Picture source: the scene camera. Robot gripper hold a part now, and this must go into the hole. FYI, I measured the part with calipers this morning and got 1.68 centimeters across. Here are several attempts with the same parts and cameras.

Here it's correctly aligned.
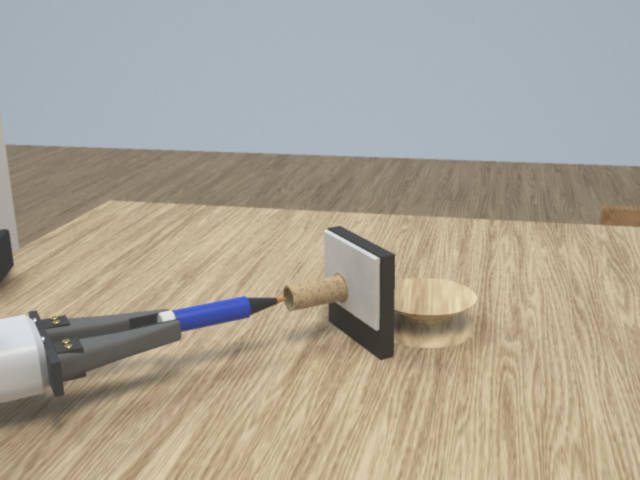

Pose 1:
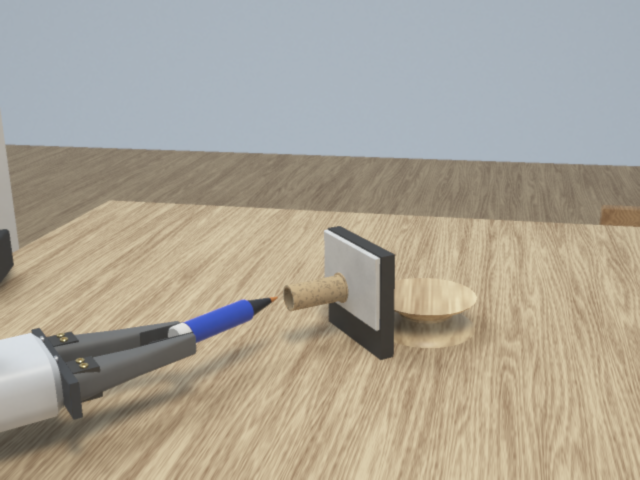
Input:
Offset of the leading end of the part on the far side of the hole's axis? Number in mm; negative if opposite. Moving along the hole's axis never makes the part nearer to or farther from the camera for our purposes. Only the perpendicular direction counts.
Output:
4
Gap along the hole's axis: 8 mm

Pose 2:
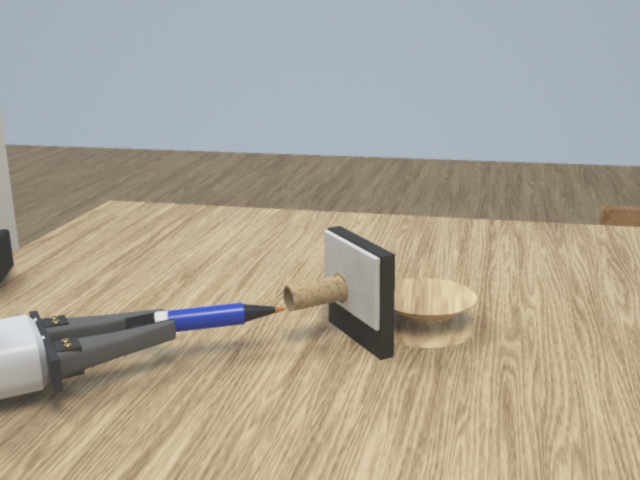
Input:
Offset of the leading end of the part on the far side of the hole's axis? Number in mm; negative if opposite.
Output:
3
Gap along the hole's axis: 3 mm

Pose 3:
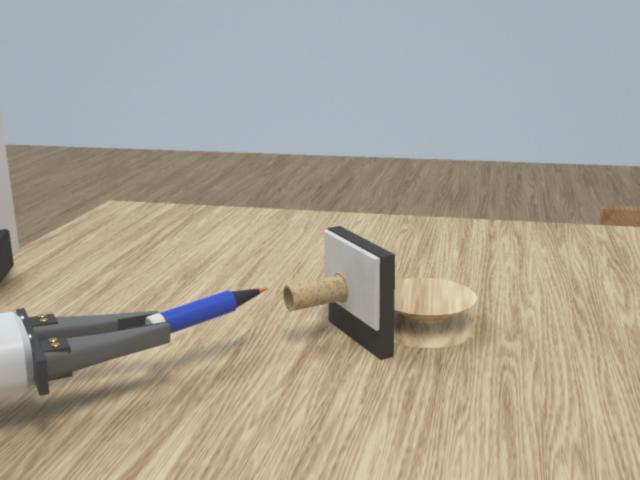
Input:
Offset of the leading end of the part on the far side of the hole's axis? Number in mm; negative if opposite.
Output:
9
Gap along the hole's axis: 12 mm

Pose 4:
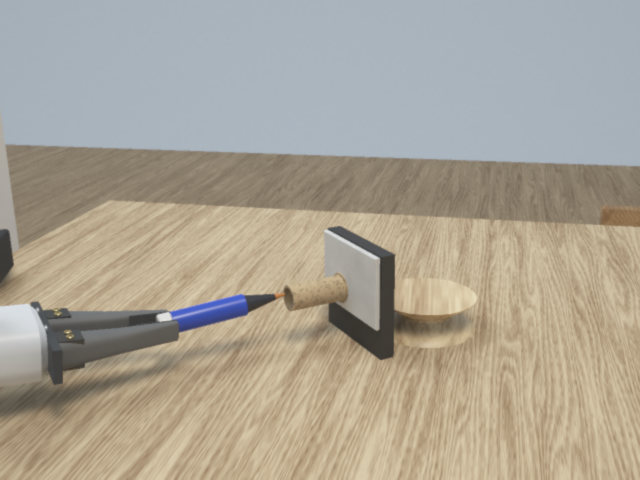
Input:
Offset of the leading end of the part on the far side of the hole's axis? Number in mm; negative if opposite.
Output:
4
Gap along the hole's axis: 1 mm

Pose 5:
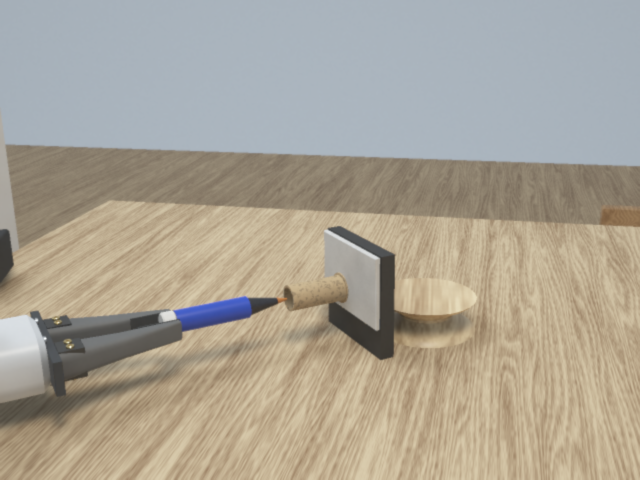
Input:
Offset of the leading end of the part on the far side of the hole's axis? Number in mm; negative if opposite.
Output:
2
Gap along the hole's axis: 1 mm

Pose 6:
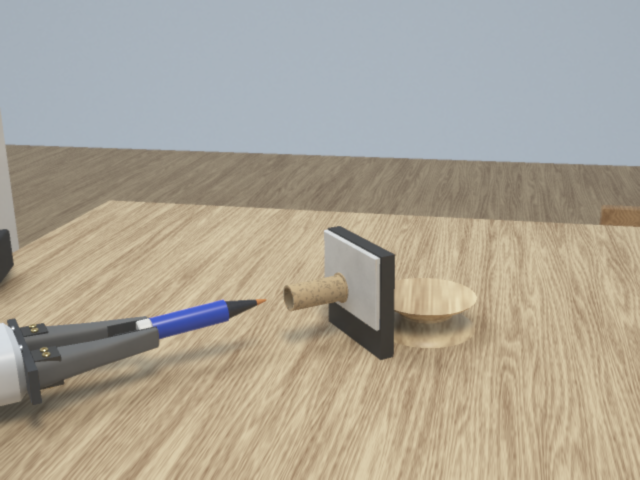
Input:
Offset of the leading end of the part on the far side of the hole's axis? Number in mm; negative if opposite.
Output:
5
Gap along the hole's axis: 16 mm

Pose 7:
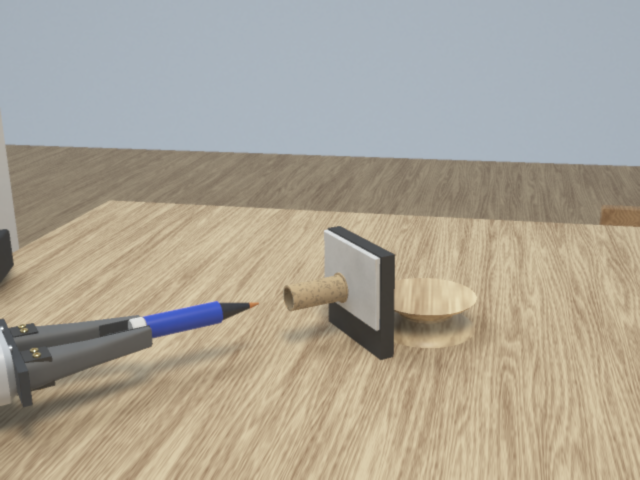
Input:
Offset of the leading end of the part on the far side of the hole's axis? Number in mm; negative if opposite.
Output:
5
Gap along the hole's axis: 23 mm
